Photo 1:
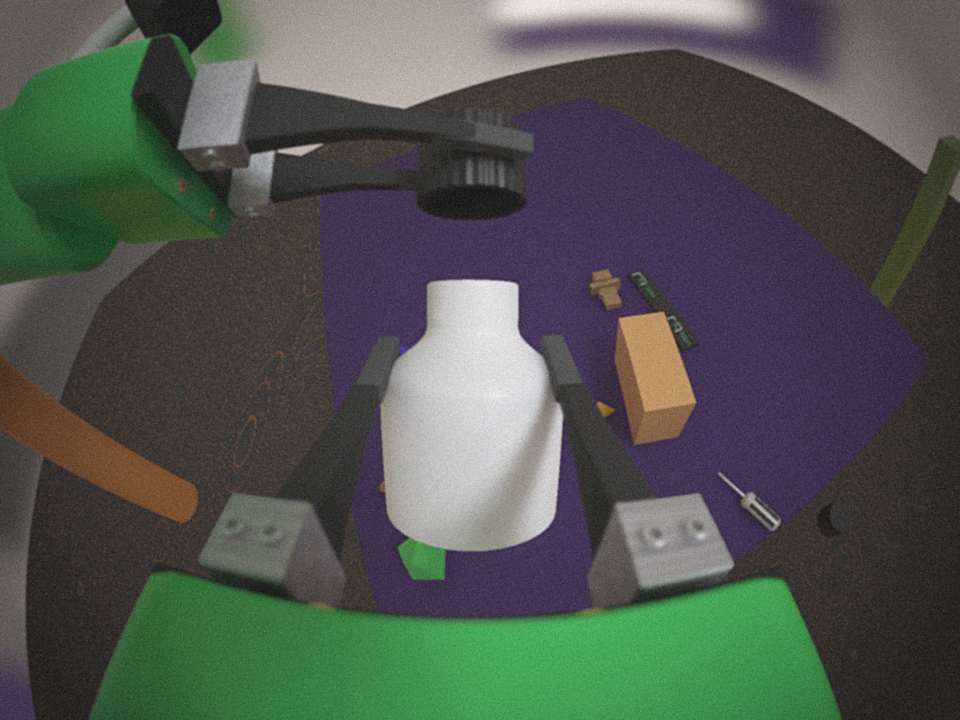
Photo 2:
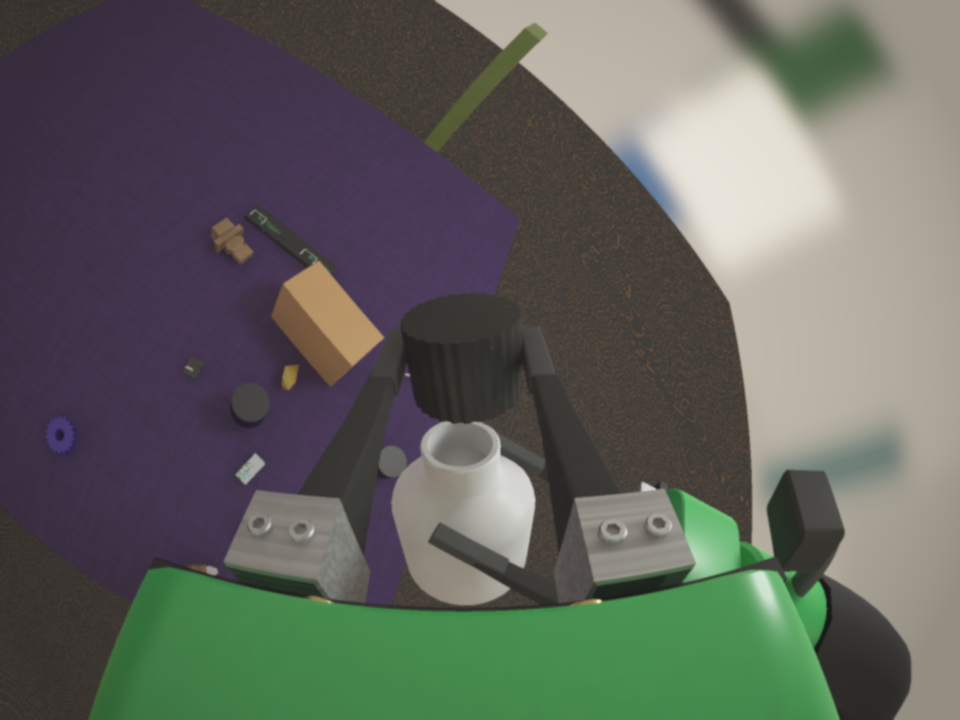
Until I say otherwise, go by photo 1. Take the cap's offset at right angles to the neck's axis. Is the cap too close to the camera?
Yes.
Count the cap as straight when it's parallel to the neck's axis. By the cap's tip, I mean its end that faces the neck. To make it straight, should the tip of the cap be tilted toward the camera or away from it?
The tip should be tilted 4° away from the camera.
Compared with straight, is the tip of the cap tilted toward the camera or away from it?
The tip is tilted 4° toward the camera.
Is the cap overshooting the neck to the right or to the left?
left
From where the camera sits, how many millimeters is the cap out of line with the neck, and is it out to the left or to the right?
0.9 mm, to the left
